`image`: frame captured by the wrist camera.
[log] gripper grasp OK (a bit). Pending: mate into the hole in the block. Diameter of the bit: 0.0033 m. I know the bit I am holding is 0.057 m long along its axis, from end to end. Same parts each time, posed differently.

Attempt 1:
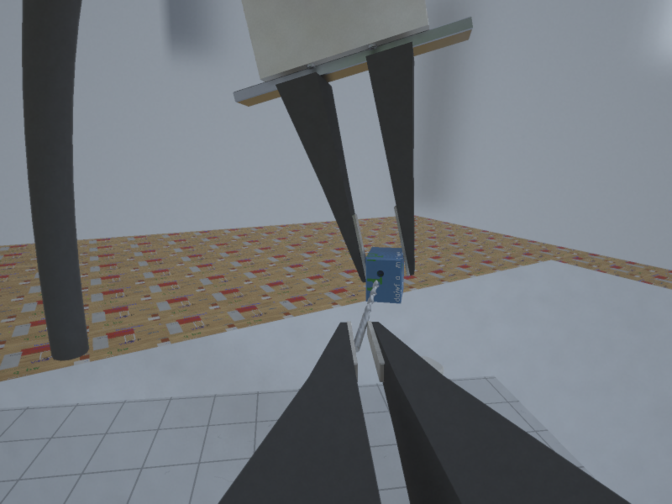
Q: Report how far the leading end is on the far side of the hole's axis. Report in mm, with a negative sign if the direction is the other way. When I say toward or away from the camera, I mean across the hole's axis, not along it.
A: 0

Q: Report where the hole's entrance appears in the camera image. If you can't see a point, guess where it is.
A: (380, 273)

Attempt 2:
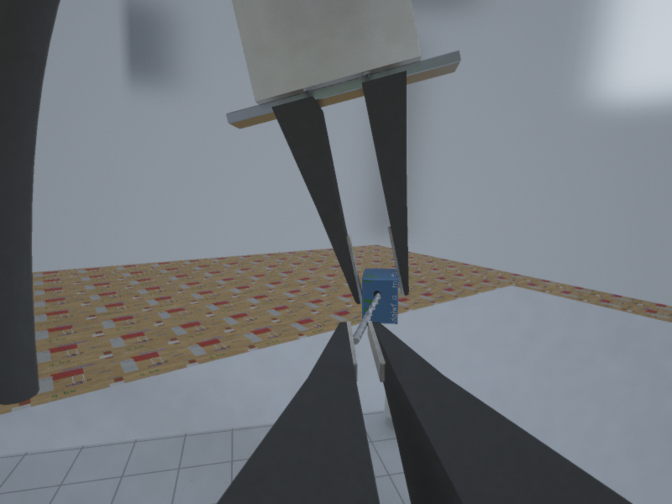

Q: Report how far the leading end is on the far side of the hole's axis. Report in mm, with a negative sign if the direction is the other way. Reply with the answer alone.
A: -2

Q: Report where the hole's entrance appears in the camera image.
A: (376, 294)

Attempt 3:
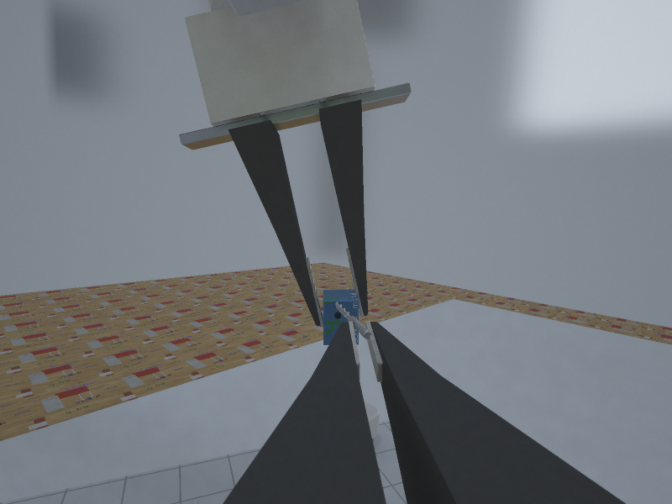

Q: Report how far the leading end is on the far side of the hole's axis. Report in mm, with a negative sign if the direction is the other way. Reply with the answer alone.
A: -9

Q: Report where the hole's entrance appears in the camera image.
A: (337, 315)

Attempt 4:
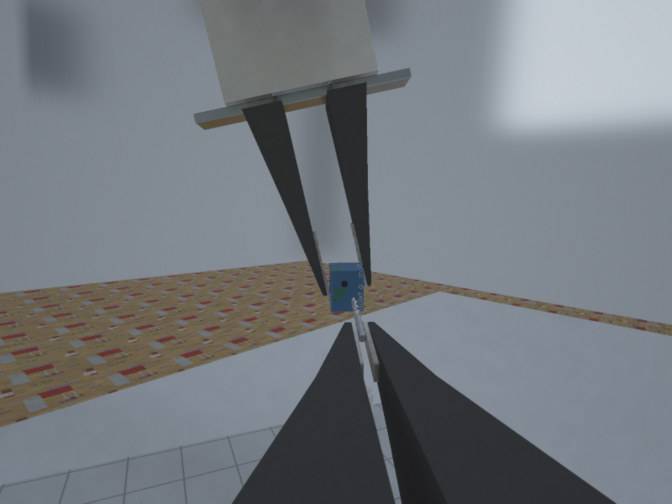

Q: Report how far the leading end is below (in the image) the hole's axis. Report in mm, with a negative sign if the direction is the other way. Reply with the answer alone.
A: 3

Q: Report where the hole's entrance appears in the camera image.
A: (344, 284)

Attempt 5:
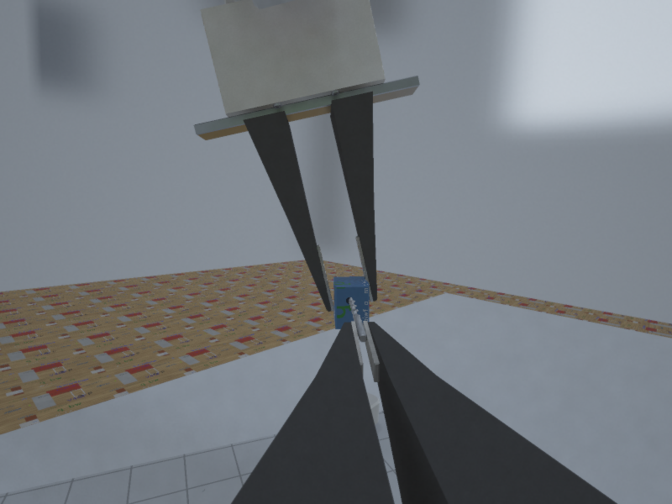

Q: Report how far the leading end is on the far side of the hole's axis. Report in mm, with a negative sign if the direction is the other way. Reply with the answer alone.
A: -5

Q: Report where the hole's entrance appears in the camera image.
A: (349, 300)
